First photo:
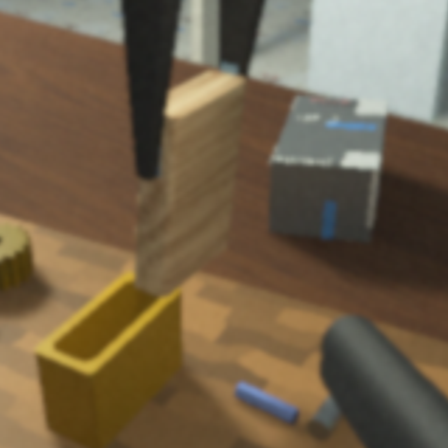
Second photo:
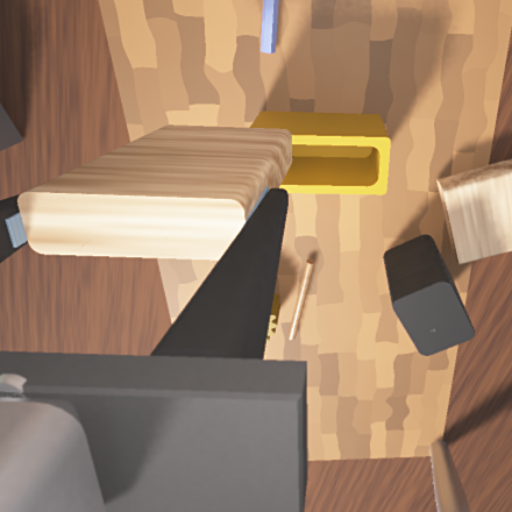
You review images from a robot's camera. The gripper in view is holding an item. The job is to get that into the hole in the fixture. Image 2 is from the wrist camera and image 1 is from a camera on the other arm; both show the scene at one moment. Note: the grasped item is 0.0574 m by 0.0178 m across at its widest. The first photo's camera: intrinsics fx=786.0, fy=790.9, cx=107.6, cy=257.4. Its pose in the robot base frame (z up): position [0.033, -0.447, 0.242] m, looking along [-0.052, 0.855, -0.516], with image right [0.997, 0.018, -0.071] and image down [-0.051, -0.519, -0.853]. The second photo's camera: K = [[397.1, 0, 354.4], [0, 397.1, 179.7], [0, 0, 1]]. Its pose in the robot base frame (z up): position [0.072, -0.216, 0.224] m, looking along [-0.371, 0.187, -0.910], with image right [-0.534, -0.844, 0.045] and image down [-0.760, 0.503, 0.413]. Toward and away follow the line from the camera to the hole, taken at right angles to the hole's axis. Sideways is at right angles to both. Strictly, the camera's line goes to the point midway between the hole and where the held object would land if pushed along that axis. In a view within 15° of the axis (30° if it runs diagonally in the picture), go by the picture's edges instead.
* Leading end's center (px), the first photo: [182, 263]
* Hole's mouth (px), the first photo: [111, 318]
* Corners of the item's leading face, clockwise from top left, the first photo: [130, 284], [197, 232], [230, 244], [165, 299]
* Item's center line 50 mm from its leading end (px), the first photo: [190, 162]
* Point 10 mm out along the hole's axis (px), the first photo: [109, 298]
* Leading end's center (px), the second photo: [228, 146]
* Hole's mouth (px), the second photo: [317, 165]
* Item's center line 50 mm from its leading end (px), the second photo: [182, 185]
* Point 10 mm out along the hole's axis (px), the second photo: [316, 173]
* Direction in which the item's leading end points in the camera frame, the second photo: [0.00, -0.34, 0.94]
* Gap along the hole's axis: 10.0 mm
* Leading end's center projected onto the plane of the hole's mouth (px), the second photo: [233, 139]
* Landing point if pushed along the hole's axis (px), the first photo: [183, 282]
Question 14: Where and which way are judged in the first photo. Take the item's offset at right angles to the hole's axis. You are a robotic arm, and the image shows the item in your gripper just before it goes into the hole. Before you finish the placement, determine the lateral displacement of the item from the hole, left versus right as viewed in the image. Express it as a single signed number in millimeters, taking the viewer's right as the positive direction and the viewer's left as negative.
+33.0 mm
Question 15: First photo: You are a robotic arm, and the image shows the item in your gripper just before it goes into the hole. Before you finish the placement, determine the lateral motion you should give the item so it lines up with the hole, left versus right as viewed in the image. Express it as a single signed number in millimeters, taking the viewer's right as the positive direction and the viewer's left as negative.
-33.0 mm
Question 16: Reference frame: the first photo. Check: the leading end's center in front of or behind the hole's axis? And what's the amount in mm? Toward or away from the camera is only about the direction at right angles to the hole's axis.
Behind, 25.2 mm
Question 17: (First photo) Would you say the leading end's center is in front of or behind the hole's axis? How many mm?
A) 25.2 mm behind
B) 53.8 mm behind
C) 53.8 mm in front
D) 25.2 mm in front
A
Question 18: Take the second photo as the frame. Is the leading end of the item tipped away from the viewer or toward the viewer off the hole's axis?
Away
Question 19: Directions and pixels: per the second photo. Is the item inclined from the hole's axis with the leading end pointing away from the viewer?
Yes
